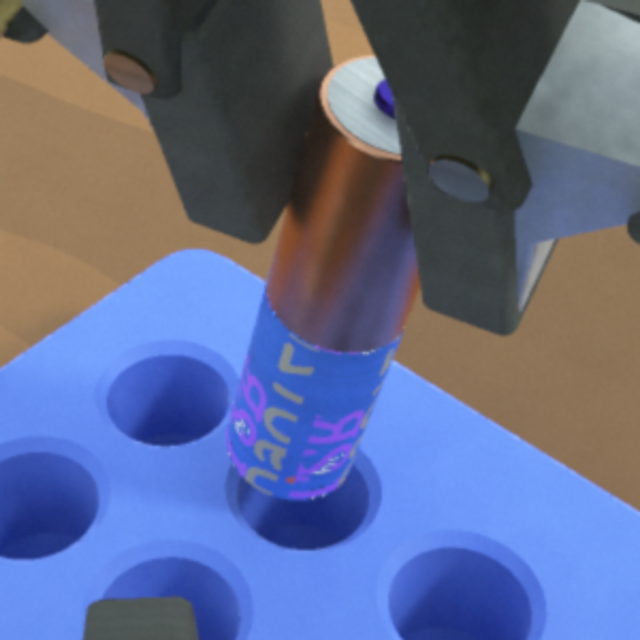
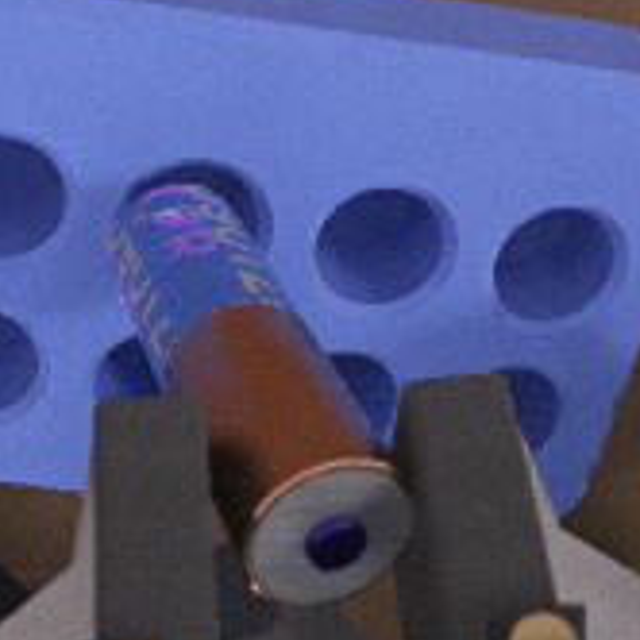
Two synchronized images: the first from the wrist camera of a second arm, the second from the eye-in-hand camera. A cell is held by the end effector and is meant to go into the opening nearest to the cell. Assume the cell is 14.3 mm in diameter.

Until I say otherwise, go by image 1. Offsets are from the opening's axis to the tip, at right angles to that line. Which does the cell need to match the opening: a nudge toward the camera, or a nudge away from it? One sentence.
It needs a nudge toward the camera.
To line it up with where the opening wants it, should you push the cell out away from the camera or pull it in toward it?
Pull in
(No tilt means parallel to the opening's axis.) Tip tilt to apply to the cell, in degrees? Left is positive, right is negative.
-10°
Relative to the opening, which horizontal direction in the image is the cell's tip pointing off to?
Left
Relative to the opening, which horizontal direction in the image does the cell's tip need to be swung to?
Right
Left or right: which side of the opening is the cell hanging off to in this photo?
left
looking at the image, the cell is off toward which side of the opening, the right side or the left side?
the left side
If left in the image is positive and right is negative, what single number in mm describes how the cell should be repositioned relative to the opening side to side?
-2 mm
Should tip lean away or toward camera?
toward
